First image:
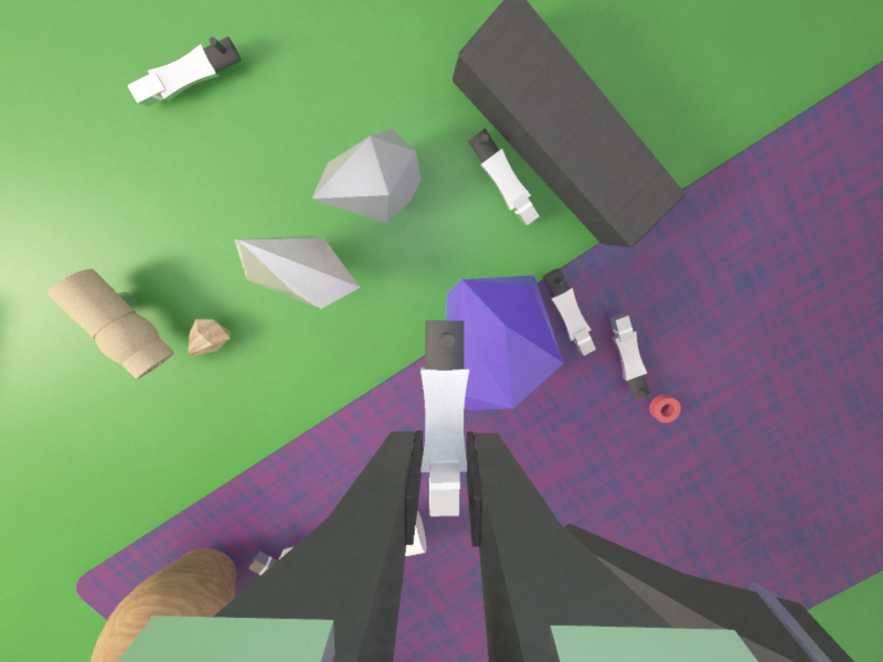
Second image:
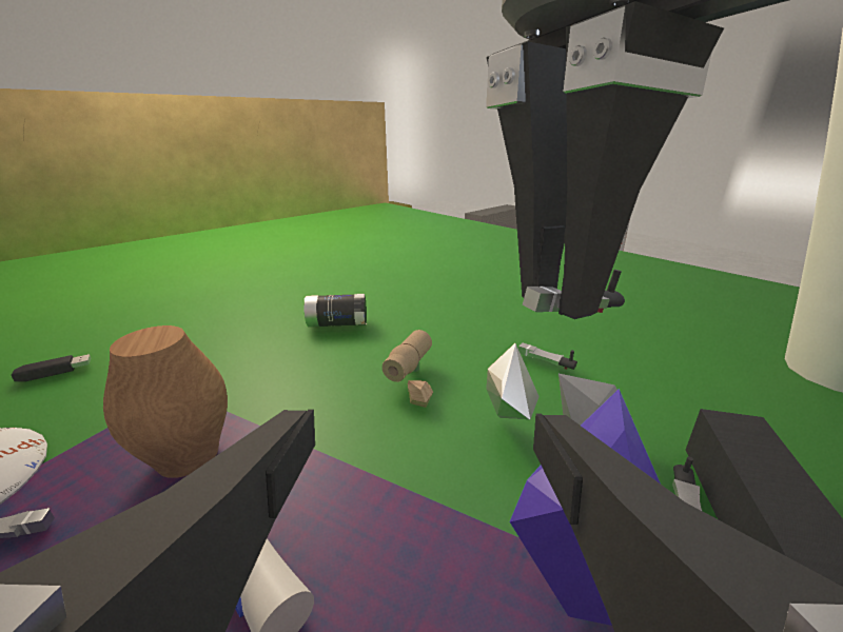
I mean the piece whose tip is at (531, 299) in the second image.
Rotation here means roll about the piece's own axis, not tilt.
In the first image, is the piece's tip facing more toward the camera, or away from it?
away
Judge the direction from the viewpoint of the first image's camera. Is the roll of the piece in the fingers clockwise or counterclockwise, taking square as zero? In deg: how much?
4.1° counterclockwise
